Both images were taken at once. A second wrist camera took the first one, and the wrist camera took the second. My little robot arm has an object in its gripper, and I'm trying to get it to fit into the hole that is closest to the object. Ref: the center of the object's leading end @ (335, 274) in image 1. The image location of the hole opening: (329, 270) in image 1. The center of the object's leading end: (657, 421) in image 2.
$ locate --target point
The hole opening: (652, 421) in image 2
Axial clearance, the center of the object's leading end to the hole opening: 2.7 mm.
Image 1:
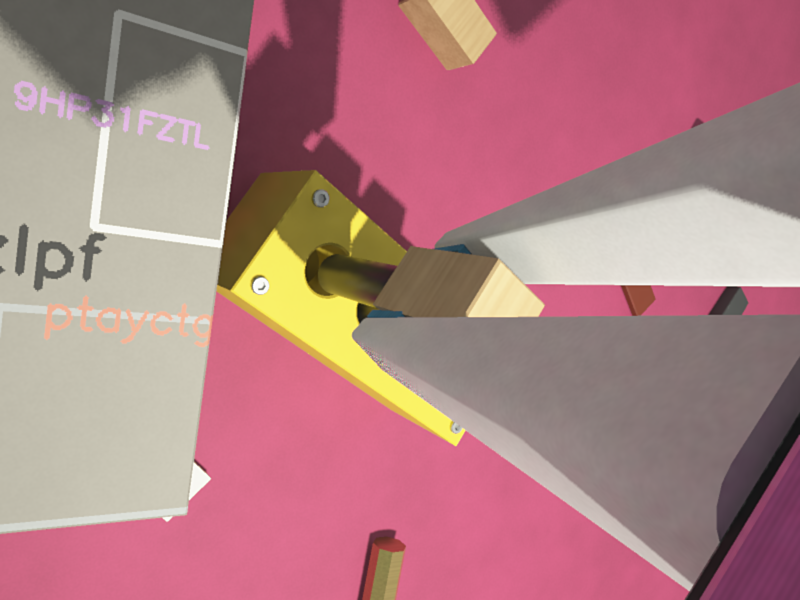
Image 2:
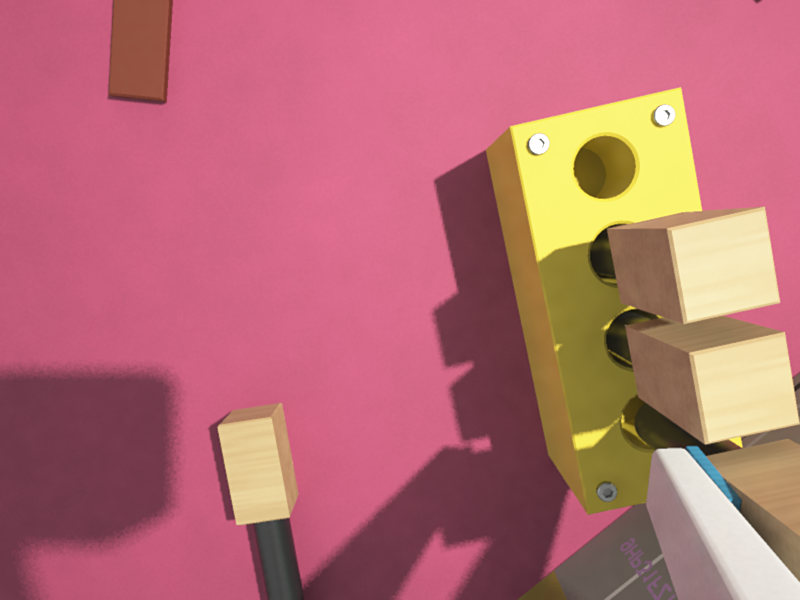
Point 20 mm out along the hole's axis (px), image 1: (363, 279)
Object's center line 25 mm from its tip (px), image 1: (380, 285)
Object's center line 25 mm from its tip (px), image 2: (707, 459)
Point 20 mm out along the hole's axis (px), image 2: (689, 449)
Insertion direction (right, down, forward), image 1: [-0.54, -0.15, 0.83]
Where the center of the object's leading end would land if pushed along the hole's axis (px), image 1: (331, 272)
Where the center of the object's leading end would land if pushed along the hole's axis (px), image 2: (652, 418)

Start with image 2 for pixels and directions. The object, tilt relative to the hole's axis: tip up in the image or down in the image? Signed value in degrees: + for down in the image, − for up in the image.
0

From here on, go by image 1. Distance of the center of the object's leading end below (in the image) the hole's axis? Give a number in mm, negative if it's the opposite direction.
0
